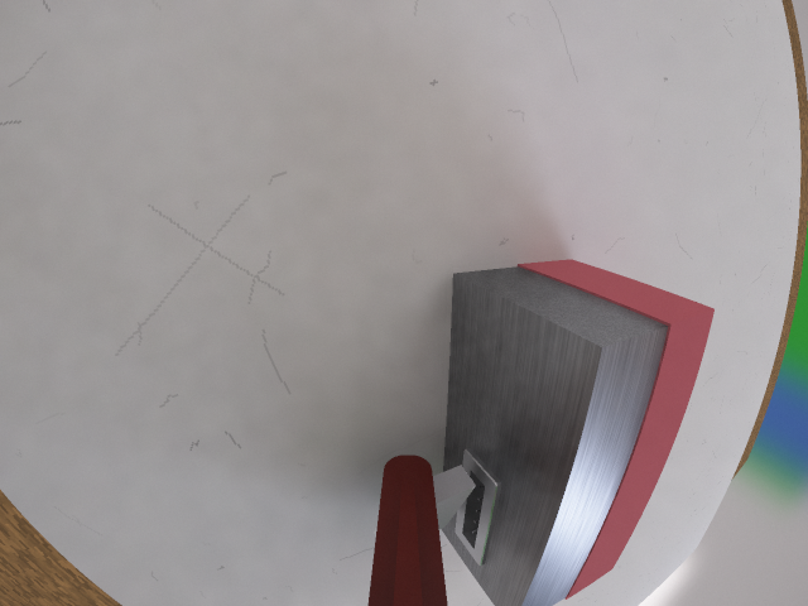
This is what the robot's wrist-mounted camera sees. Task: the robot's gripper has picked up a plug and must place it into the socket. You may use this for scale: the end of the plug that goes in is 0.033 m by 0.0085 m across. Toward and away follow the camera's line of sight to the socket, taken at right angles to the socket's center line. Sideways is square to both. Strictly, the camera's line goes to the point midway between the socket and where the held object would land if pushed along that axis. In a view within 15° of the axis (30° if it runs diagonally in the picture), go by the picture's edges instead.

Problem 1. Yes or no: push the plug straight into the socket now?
No. Swing the plug's tail end 5° up in the image and 7° away from the camera, pivoting on its leading end. Roll it 20° counterclockwise, as seen from its tail end. Move the plug 7.0 mm down in the image and 1.7 mm toward the camera. Then push it straight in.
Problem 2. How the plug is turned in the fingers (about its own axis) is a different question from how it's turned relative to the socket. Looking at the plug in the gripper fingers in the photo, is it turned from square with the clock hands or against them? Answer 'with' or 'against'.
with
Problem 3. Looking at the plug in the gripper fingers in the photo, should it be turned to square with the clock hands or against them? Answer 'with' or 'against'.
against
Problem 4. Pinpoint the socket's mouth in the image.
(472, 512)
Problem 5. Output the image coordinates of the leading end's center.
(453, 498)
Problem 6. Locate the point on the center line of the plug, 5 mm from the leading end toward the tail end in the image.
(441, 503)
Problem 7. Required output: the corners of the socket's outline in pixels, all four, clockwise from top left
(470, 469), (485, 486), (474, 549), (462, 533)
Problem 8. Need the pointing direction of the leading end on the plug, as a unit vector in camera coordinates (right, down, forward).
[0.86, -0.13, 0.50]
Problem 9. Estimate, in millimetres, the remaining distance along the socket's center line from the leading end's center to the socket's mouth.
4.1 mm
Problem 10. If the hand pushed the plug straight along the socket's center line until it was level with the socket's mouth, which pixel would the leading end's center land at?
(463, 494)
